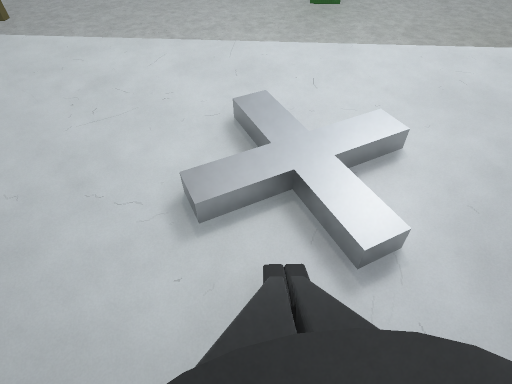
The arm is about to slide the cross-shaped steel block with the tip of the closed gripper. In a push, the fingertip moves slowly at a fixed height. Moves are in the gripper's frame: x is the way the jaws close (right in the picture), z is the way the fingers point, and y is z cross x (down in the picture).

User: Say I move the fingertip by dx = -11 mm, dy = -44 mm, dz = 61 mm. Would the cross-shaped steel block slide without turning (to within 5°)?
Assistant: No

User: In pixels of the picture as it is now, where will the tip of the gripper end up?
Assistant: (255, 159)

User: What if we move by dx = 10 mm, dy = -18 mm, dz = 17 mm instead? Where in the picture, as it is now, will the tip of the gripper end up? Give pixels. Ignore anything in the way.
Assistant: (302, 221)
